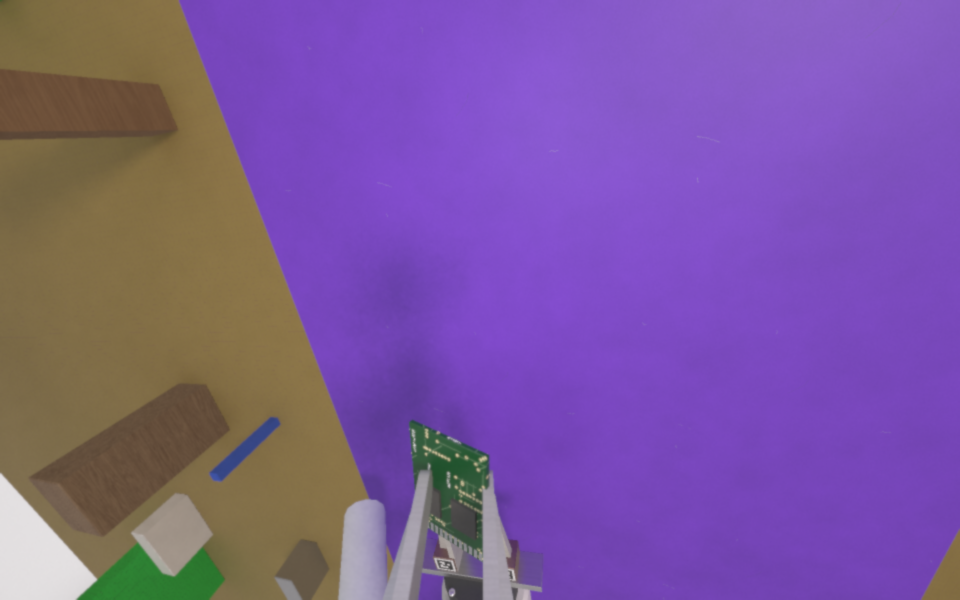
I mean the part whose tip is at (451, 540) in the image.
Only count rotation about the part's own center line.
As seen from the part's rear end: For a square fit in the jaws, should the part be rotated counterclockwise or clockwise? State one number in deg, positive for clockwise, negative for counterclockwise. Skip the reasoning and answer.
-32
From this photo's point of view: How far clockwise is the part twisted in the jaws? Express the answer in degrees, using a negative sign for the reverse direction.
32
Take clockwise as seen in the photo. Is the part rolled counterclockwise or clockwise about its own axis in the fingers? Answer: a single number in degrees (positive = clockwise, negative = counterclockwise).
32
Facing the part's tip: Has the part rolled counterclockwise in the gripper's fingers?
yes
